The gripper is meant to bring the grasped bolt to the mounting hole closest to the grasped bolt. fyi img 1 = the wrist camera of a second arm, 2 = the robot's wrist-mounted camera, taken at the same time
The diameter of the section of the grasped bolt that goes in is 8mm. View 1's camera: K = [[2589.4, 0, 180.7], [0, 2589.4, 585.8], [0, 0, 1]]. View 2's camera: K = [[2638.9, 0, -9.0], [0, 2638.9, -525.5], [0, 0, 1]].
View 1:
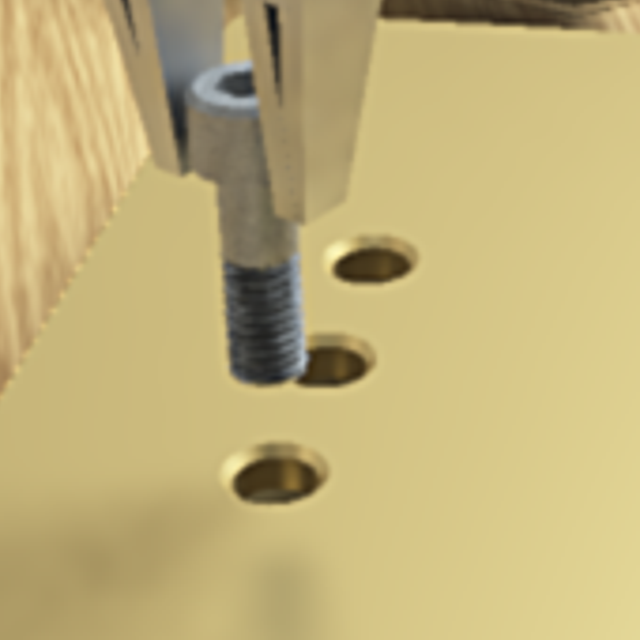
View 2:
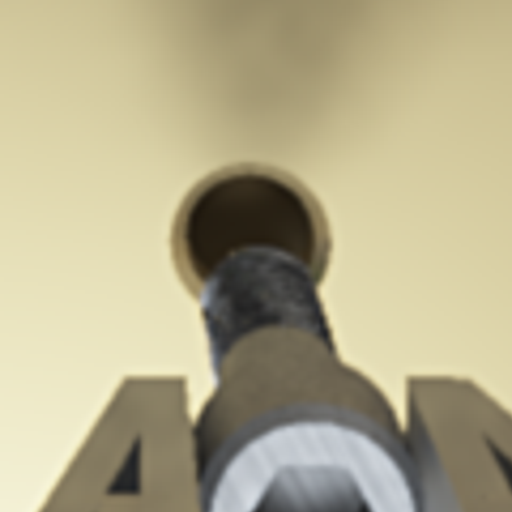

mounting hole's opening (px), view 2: (250, 243)
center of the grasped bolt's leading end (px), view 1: (267, 369)
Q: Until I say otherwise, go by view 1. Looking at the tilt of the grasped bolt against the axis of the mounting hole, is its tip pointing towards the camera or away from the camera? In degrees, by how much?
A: towards, 3°
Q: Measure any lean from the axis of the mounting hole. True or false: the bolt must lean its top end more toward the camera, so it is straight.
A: True
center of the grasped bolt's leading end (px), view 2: (260, 304)
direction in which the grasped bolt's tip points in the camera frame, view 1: [0.07, 0.83, 0.56]
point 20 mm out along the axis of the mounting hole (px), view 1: (263, 307)
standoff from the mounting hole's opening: 12.8 mm
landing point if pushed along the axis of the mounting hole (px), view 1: (275, 473)
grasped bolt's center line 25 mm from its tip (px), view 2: (301, 474)
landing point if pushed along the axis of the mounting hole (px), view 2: (250, 243)
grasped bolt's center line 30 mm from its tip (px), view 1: (250, 91)
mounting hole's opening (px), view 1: (274, 473)
